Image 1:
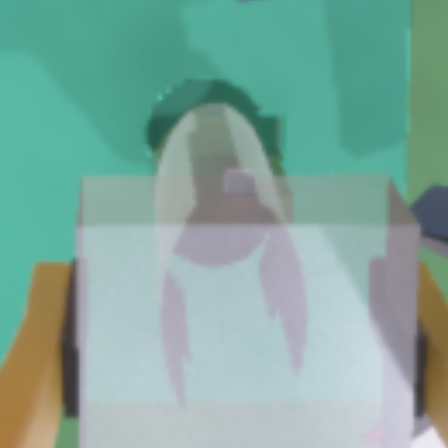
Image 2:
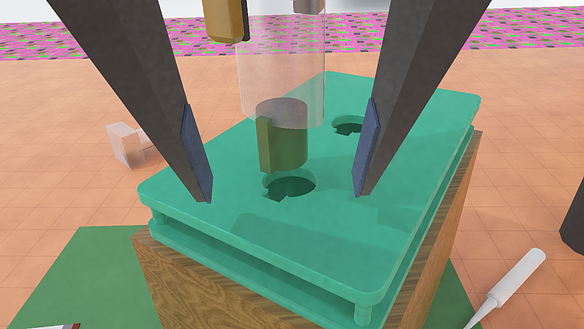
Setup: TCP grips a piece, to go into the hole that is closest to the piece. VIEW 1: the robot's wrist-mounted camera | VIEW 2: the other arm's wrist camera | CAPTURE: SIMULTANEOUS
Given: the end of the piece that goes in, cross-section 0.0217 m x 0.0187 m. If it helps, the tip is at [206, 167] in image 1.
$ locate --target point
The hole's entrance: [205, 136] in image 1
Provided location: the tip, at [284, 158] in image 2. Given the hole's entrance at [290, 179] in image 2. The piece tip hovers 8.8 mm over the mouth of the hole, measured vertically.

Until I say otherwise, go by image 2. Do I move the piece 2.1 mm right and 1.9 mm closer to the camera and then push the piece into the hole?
Yes. It's already straight, so go ahead.
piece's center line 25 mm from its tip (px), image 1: [215, 218]
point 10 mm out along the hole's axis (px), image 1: [209, 153]
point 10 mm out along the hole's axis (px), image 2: [289, 158]
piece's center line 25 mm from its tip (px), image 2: [280, 98]
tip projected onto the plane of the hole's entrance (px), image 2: [285, 177]
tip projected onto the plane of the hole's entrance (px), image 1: [203, 151]
